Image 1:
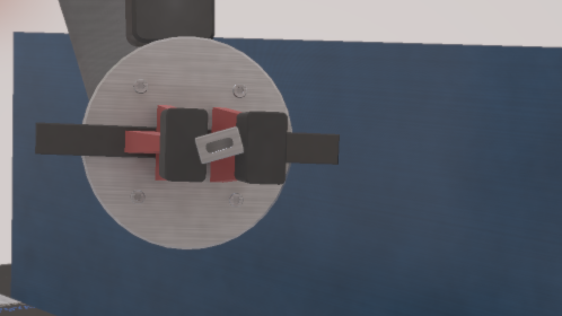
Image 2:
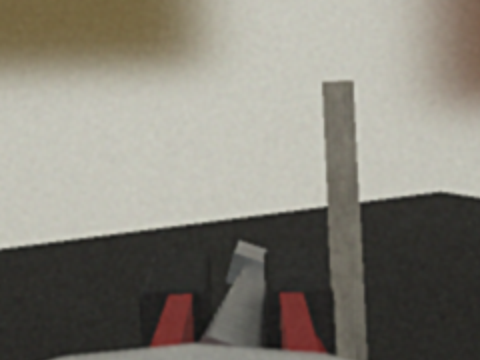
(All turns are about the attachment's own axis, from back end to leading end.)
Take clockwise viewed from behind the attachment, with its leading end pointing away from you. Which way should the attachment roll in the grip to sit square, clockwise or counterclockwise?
Counterclockwise
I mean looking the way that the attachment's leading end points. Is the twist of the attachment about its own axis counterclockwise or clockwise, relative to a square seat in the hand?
Clockwise
